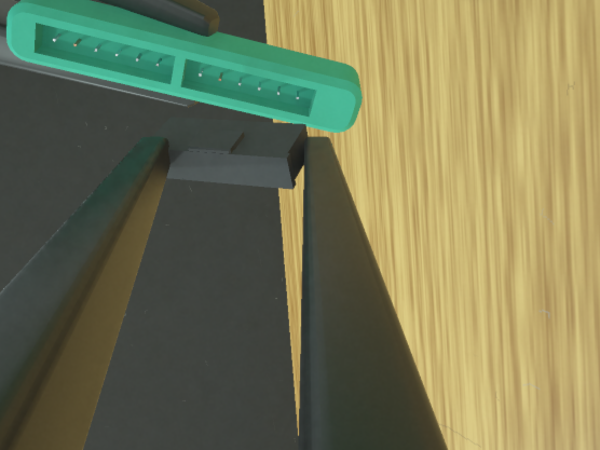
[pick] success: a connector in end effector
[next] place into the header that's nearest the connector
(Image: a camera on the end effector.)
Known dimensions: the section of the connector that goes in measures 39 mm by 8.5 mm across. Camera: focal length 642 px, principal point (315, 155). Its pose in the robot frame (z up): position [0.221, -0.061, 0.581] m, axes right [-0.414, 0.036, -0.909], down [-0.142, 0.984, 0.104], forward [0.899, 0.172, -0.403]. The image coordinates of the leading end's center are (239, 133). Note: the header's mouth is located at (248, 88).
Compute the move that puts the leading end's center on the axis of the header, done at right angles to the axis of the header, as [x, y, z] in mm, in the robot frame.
[-0.2, -0.2, -0.2]
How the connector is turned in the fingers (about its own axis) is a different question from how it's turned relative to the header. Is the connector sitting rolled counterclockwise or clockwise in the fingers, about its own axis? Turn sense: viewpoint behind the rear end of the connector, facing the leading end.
Counterclockwise
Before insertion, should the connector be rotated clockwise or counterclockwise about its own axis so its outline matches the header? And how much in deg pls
22.7° clockwise
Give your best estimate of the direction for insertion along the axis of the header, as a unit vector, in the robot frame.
[0.85, -0.34, -0.39]
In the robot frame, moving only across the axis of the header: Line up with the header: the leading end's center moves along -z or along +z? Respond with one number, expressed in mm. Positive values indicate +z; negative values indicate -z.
0
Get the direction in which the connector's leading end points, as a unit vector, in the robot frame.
[0.63, -0.41, -0.66]
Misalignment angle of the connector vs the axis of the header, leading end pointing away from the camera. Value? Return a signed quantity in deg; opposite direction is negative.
-11.3
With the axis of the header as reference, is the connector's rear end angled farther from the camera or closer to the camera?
Farther
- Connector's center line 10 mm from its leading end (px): (222, 155)
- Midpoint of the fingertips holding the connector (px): (237, 150)
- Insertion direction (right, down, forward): [-0.01, -0.50, 0.87]
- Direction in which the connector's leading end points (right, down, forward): [0.32, -0.57, 0.76]
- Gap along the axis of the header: 29 mm
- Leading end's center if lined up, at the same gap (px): (240, 132)
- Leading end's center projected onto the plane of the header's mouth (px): (248, 89)
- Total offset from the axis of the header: 0 mm
